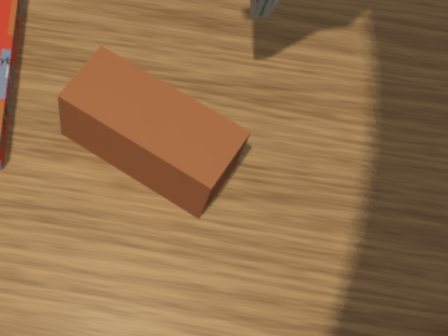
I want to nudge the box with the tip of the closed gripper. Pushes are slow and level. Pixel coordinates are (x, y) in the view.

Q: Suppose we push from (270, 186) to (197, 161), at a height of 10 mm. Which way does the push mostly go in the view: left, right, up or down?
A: left

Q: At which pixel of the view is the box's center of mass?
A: (150, 132)

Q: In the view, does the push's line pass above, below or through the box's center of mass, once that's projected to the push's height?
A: Through it

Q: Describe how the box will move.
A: It slides along with almost no turn.
